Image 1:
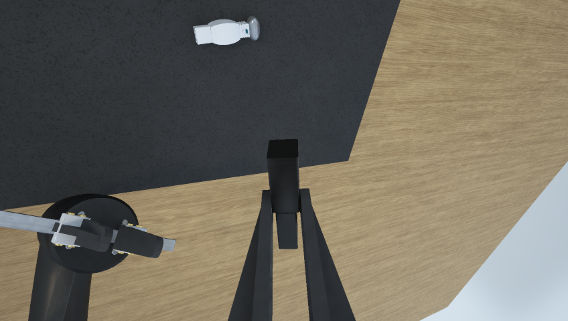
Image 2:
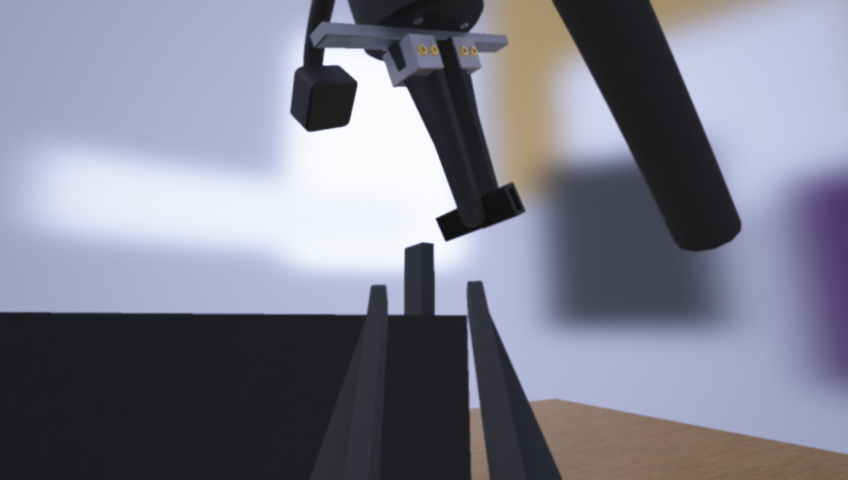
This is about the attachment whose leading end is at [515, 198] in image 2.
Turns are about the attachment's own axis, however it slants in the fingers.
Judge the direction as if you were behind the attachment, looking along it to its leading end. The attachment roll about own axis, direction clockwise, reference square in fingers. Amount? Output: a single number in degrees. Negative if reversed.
3
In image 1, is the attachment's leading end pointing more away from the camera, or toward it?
Away
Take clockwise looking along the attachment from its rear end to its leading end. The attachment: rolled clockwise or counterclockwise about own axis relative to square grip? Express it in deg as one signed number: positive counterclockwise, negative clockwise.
-3
